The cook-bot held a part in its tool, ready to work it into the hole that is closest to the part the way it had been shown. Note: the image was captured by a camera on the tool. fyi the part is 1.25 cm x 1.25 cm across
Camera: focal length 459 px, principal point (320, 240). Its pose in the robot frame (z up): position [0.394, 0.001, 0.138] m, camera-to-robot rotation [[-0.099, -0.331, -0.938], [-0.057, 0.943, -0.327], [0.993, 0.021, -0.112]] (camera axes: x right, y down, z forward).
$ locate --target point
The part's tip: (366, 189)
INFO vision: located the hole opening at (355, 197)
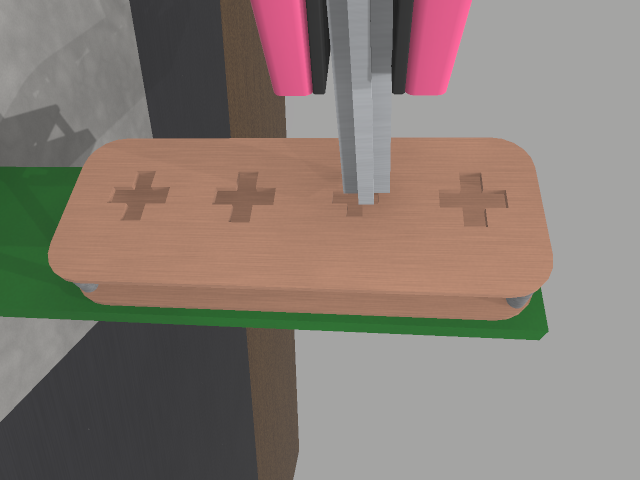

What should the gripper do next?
Swing the part's tail end 10° towards the camera, pivoting on its leading end. Shift the part 3.2 mm left and 0.7 mm towards the camera. Then slide it straight in.

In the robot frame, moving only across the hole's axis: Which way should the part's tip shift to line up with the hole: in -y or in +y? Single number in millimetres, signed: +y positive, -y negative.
0.8

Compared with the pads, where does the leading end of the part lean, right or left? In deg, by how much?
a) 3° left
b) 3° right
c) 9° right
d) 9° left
b

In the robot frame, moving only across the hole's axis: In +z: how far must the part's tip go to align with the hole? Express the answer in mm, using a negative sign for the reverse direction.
-3.2

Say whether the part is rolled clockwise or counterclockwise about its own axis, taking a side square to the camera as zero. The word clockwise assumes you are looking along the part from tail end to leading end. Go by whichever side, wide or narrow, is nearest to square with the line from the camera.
clockwise

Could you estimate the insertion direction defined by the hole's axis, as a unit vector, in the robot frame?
[-0.98, 0.19, 0.00]

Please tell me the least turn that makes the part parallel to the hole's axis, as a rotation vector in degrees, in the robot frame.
[0, -2, 10]
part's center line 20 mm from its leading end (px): (364, 129)
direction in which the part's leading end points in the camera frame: [0.10, 0.64, 0.76]
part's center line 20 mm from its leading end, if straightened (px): (366, 139)
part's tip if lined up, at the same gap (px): (355, 192)
